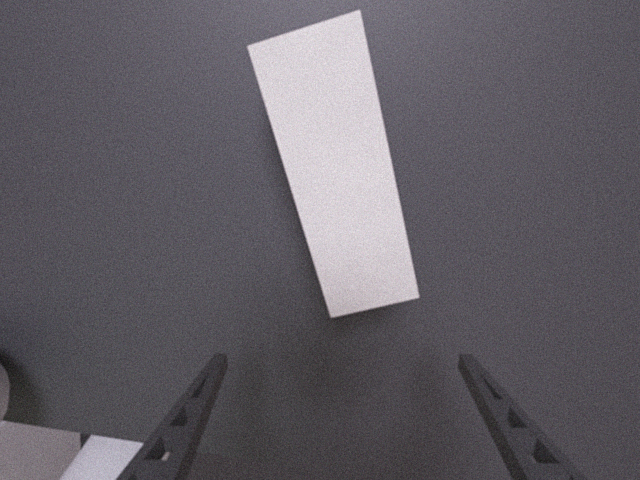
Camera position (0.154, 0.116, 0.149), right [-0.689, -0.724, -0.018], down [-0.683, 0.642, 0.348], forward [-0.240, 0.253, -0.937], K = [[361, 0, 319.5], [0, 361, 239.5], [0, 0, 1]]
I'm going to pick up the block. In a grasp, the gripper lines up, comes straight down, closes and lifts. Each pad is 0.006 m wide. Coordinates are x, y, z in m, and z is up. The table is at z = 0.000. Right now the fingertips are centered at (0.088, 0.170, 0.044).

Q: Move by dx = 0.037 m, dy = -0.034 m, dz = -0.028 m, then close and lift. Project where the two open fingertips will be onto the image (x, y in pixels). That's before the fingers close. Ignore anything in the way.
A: (232, 204) and (448, 203)

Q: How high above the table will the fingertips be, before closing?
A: 0.015 m

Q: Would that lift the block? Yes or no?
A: Yes

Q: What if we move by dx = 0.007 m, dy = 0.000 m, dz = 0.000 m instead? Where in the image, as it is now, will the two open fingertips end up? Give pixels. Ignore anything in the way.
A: (212, 348) and (446, 348)

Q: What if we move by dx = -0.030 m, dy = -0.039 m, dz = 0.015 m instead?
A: (370, 380) and (639, 381)
